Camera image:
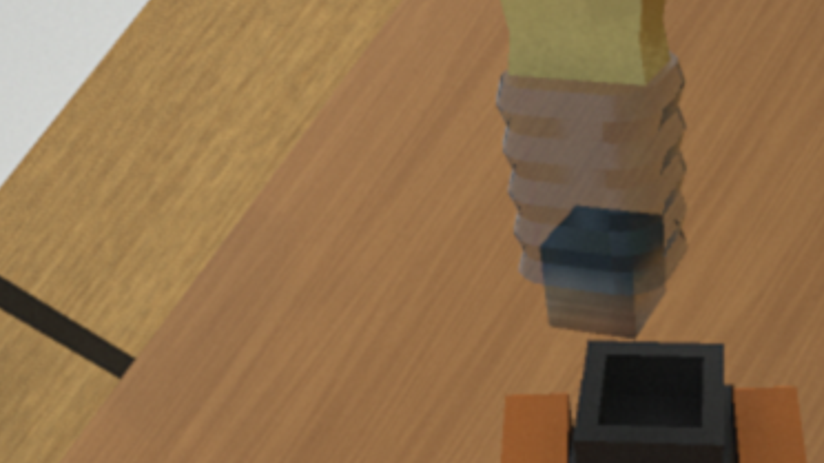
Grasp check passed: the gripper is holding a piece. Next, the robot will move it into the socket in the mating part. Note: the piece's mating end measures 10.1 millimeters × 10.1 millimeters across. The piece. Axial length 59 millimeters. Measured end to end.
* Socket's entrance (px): [652, 389]
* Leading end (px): [609, 311]
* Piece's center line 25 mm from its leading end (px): [591, 78]
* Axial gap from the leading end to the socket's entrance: 7.4 mm
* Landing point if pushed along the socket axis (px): [611, 361]
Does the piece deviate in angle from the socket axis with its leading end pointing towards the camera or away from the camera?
Towards
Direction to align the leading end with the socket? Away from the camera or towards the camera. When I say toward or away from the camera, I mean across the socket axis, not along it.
Towards
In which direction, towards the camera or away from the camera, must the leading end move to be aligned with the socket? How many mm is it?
Towards, 5.0 mm
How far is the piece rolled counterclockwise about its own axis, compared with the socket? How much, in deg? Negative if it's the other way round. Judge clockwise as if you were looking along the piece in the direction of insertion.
-15.5
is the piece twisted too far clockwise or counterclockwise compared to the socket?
clockwise
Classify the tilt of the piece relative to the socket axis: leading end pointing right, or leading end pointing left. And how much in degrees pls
Right, 1.2°
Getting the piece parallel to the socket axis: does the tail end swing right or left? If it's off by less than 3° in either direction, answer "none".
none
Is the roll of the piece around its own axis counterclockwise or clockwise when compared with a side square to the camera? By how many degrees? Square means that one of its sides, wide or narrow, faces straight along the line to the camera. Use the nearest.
Clockwise, 22.9°
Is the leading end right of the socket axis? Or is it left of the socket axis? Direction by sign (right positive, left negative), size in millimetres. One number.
-4.5
